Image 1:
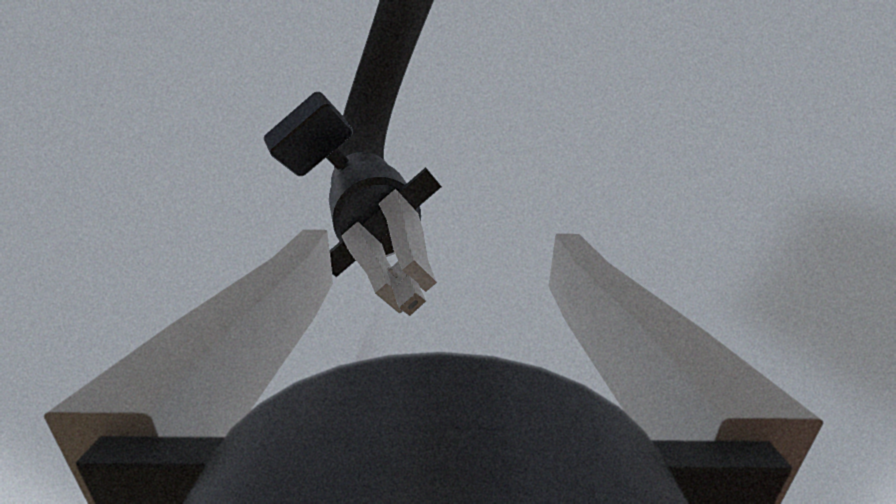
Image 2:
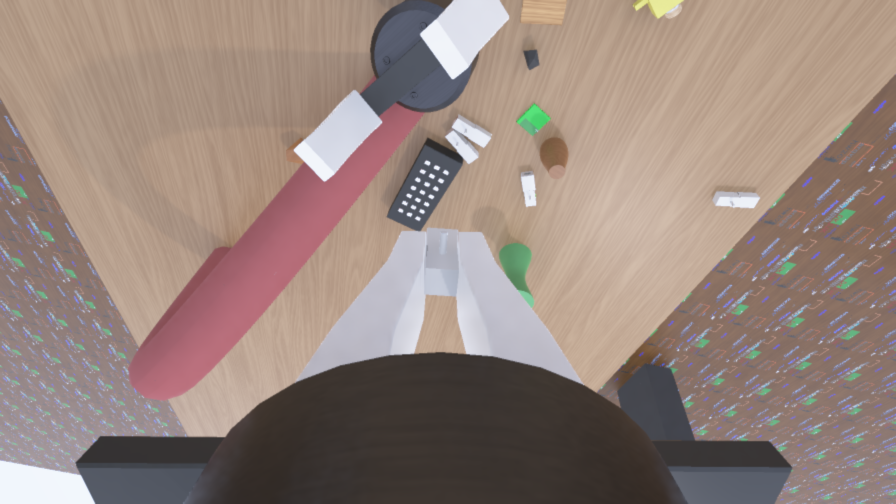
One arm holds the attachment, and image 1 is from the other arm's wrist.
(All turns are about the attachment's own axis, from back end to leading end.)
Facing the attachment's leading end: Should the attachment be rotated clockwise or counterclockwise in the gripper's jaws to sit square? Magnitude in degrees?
clockwise, 3.3°
